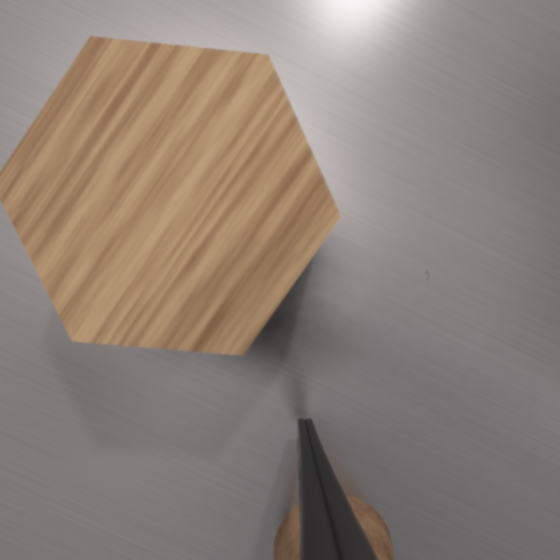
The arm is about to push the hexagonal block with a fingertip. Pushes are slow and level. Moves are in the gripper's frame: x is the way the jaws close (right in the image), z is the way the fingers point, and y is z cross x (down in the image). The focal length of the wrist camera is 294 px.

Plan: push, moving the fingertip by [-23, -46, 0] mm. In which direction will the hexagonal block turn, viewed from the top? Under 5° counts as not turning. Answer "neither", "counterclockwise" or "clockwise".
neither
